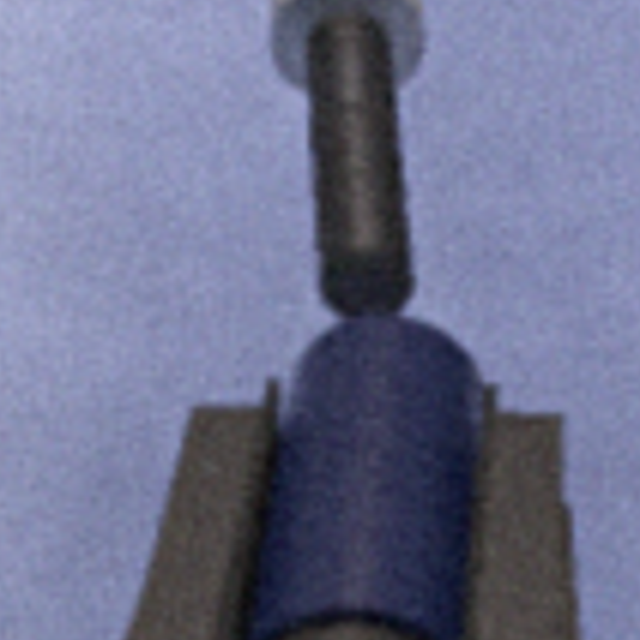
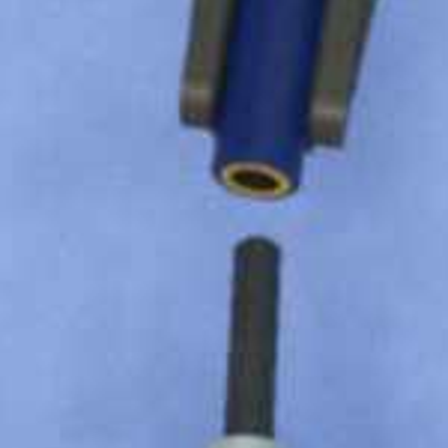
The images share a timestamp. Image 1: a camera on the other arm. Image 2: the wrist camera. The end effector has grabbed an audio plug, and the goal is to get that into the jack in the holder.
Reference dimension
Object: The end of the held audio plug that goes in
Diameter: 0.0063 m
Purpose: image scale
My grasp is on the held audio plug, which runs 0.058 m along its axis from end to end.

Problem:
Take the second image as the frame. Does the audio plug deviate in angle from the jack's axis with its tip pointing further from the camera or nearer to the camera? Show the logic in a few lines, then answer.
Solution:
If it were straight, the audio plug would be seen about 67° from end-on
It's seen about 59° from end-on
Its rear end leans 67 - 59 = 8° nearer to the camera, so its tip points further from the camera
Answer: further
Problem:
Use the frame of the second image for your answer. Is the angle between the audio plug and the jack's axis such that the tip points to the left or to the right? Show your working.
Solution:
Tip at (258, 244)
20 mm back along its center line: (251, 382)
If it were straight, that would be at (235, 388)
The difference has a component of 14.4 px to the right
At about 7.92 px/mm, that's 14.4 / 7.92 = 1.8 mm
Its rear end leans asin(1.8 / 20) = 5° that way, so its tip points to the left
Answer: left
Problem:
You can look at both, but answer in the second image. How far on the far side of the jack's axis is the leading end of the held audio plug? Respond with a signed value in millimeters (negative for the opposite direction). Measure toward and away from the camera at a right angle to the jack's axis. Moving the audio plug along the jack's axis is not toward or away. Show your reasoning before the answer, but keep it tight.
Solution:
The second image: tip at (258, 244), jack at (255, 180)
The first image: tip at (367, 294), jack at (387, 393)
Let g be the gap along the axis, d the offset away from the second image's camera, and s the offset to the right in the second image
s ≈ 1.7 mm
In the second image it looks 8.0 mm out along the axis: 0.9 g + 0.43 d = 8.0
In the first image it looks 6.3 mm out along the axis: 0.54 g - 0.82 d - 0.19 s = 6.3
Solving: g = 9.7 mm, d = -1.7 mm
Answer: -1.7
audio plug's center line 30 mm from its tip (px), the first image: (347, 42)
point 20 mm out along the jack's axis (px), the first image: (404, 236)
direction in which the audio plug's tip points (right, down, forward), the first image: [0.13, 0.64, -0.76]
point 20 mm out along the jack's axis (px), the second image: (233, 320)
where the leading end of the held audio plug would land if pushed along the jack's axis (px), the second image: (268, 177)
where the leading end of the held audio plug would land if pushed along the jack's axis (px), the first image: (357, 372)
